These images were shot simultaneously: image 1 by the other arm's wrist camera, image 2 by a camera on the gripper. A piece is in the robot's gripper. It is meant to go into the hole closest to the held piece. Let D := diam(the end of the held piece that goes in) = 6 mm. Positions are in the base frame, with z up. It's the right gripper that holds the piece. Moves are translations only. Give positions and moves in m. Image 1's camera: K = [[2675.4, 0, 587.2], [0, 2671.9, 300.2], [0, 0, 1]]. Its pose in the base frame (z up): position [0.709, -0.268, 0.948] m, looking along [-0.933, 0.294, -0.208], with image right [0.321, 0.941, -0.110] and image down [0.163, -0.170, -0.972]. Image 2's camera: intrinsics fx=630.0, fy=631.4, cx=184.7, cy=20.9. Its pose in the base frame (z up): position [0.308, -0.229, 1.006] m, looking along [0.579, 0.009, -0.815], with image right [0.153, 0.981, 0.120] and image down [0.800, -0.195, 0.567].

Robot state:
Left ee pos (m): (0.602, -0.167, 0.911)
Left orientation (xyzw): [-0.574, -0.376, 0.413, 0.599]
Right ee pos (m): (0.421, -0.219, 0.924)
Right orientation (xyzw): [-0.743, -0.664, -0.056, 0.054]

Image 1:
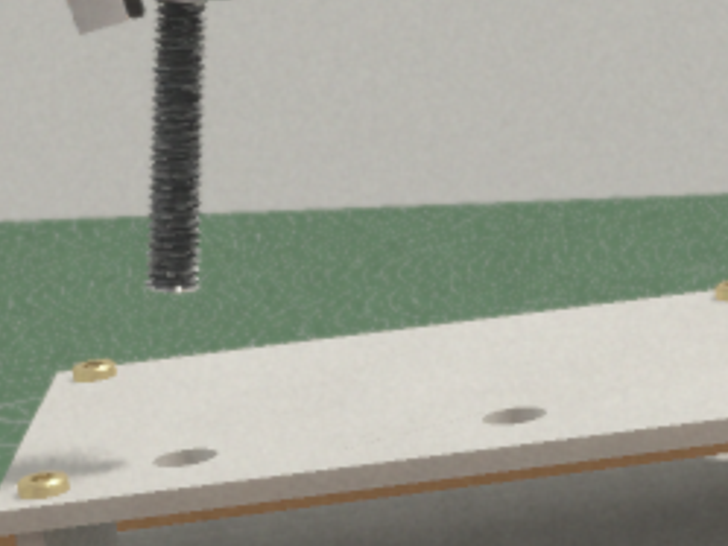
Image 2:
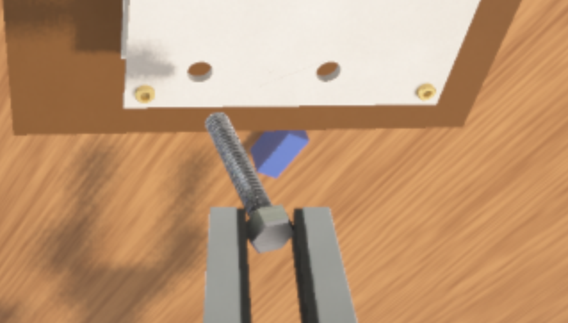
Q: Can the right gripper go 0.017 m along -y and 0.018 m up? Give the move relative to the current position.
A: (0.000, -0.017, 0.018)
